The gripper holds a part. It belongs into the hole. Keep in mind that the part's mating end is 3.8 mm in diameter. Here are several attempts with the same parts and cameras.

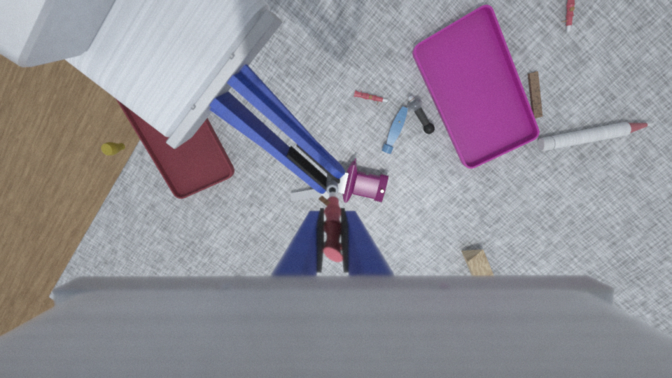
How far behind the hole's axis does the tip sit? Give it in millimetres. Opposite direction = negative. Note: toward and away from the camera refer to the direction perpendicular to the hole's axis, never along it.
-6.6

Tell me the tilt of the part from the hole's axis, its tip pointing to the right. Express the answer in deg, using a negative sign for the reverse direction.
0.1
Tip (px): (332, 194)
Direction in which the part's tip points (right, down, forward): [0.00, -0.48, 0.88]
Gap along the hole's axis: 18.6 mm

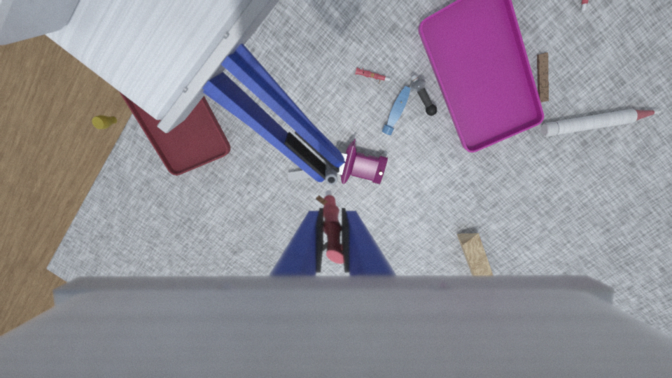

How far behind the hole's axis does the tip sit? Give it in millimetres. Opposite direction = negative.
-1.5

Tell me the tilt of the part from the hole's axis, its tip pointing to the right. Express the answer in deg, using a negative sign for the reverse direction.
-4.0
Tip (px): (328, 193)
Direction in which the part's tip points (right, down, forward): [-0.07, -0.52, 0.85]
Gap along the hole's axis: 16.4 mm

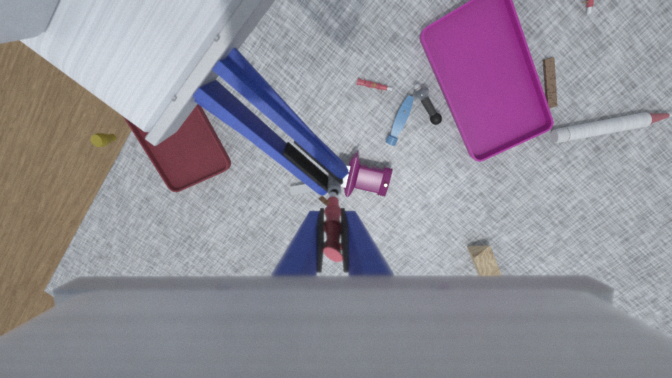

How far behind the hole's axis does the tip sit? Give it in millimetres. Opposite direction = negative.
1.0

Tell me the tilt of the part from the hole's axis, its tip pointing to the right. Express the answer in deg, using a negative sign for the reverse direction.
0.0
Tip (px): (332, 194)
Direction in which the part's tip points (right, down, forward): [0.00, -0.48, 0.88]
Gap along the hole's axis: 0.7 mm

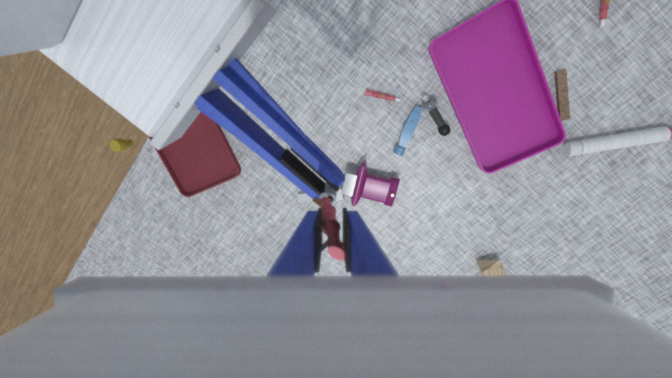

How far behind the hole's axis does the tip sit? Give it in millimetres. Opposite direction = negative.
-2.3

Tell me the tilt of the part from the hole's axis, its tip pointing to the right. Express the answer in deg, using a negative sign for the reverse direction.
-10.7
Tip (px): (323, 195)
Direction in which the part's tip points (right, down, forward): [-0.13, -0.46, 0.88]
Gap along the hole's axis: 1.5 mm

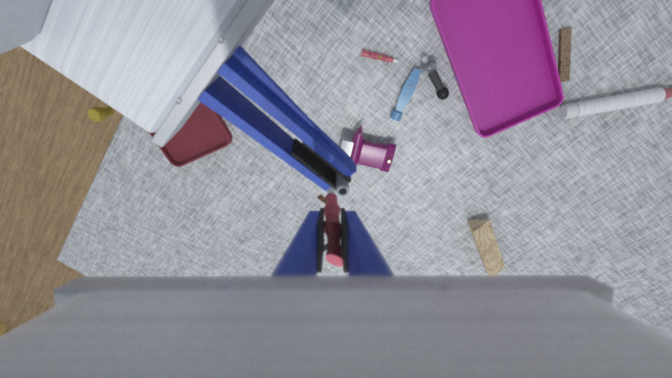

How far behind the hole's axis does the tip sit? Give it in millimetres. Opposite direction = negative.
-2.7

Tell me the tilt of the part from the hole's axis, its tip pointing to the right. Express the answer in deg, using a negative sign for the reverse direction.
-2.2
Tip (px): (330, 190)
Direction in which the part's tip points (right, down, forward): [-0.04, -0.59, 0.81]
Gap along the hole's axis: 2.1 mm

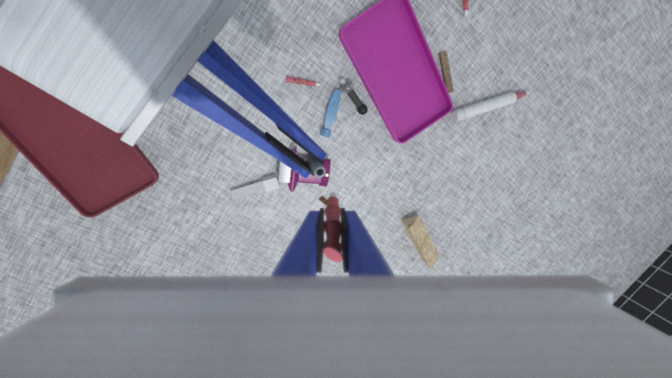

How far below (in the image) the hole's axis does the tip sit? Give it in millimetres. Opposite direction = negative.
4.3

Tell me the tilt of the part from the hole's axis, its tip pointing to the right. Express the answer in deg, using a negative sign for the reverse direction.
18.0
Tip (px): (332, 194)
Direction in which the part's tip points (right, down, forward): [0.00, -0.48, 0.88]
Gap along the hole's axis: 19.9 mm

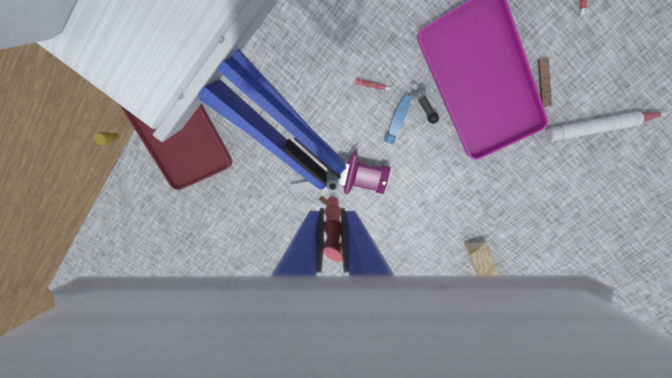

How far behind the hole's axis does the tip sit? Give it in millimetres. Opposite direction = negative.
0.1

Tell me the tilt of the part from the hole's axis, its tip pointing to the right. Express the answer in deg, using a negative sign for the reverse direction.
0.0
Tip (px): (332, 195)
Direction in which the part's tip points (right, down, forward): [0.00, -0.48, 0.88]
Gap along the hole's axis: 9.1 mm

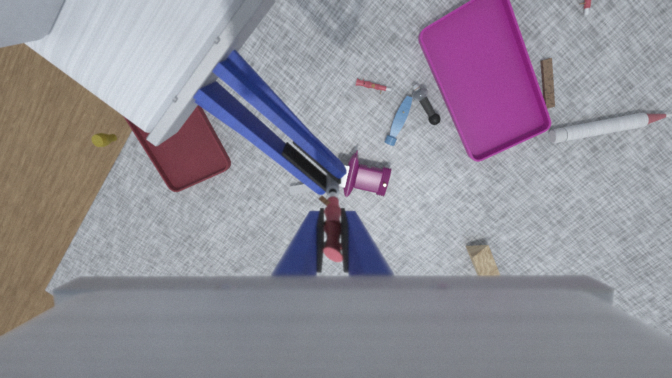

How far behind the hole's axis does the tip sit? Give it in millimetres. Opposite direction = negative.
0.0

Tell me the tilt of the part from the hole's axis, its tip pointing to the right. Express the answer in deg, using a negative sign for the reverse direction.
0.0
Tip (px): (332, 194)
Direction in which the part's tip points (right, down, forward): [0.00, -0.48, 0.88]
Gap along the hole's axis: 3.1 mm
